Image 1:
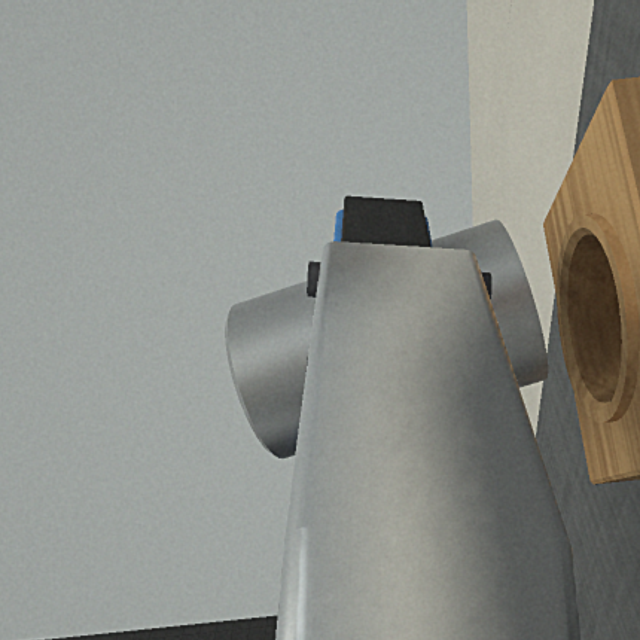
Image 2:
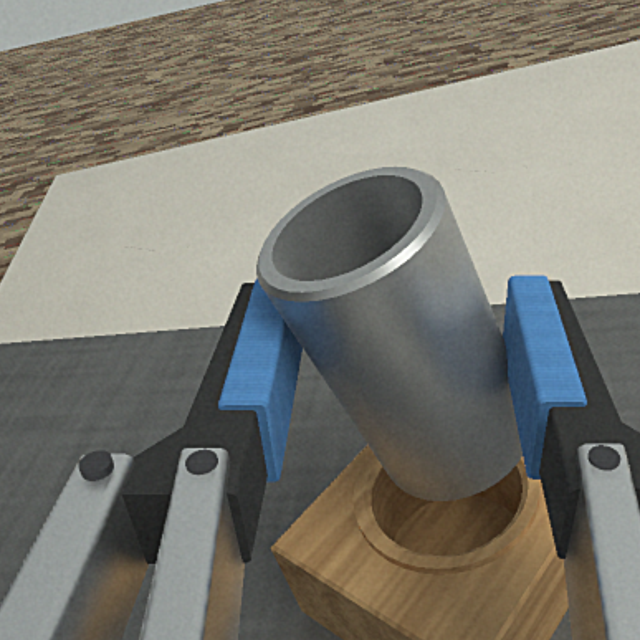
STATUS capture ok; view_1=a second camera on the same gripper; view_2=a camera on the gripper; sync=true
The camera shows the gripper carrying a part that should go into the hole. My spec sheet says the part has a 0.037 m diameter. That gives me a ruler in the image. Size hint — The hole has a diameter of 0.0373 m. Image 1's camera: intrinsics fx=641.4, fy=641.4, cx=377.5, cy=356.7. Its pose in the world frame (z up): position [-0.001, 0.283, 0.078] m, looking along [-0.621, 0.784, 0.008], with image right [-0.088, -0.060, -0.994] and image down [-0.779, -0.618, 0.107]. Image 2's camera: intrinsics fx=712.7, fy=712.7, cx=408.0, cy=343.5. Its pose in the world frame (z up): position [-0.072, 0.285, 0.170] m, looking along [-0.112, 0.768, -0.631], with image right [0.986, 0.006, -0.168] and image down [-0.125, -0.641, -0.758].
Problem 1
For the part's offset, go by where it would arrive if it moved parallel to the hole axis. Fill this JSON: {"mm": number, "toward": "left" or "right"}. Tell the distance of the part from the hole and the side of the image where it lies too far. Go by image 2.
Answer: {"mm": 5, "toward": "right"}
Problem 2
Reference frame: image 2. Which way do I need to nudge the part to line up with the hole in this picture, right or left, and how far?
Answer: Left, 5 mm
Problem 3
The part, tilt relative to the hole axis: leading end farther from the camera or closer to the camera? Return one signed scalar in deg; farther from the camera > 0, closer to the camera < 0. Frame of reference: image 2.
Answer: 2
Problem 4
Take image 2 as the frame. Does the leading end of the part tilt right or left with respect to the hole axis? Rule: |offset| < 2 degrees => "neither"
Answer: right
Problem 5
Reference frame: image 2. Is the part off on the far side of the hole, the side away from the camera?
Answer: Yes
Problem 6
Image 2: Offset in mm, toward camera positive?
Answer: -3 mm
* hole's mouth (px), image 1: (586, 319)
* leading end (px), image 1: (519, 300)
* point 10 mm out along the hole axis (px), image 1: (541, 324)
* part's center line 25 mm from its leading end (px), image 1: (411, 334)
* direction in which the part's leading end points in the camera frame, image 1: [0.95, -0.30, -0.08]
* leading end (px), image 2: (455, 432)
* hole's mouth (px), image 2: (444, 485)
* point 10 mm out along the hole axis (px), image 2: (439, 458)
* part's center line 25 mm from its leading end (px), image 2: (418, 361)
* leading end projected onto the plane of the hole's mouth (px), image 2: (463, 472)
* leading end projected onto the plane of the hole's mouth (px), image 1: (583, 293)
